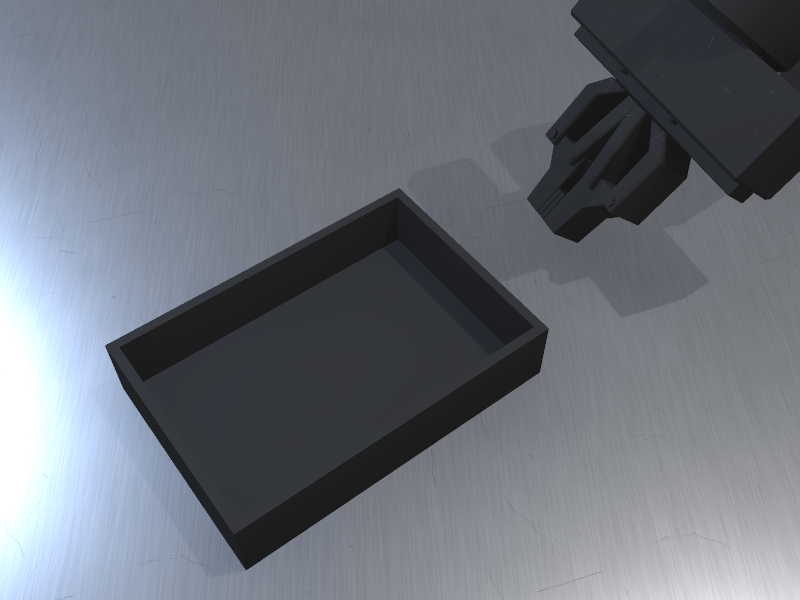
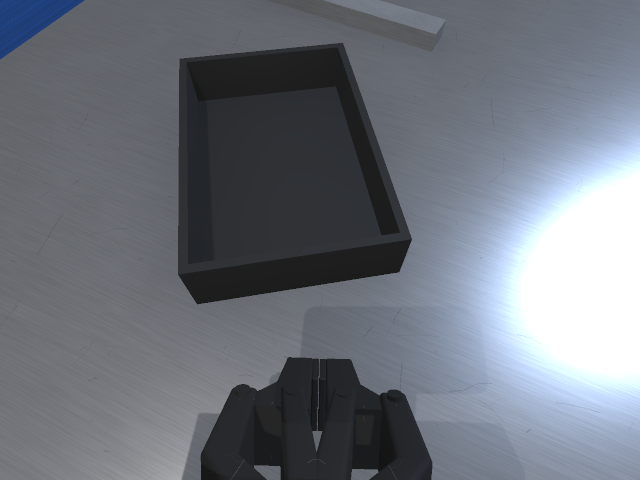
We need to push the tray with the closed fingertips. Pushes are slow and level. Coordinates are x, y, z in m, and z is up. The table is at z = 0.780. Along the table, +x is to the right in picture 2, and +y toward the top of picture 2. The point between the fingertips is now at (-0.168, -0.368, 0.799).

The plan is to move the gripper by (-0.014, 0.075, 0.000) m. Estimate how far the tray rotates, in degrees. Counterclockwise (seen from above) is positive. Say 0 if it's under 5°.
0

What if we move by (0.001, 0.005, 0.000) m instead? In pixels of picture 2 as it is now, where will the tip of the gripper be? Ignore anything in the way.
(320, 369)
